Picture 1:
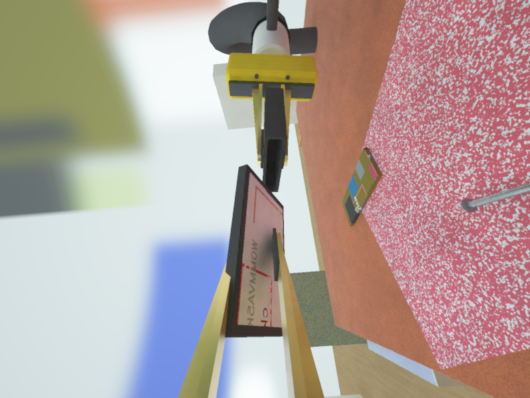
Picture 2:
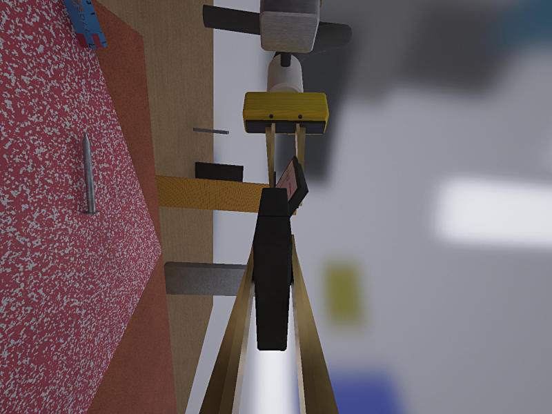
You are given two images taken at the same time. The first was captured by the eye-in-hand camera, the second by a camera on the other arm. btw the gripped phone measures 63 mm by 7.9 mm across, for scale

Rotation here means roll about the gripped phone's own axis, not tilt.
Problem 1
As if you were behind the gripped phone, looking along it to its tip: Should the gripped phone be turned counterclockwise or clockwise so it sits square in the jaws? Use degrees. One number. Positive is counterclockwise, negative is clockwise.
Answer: -29
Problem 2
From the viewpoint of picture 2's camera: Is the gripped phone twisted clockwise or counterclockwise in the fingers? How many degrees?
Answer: 29° clockwise
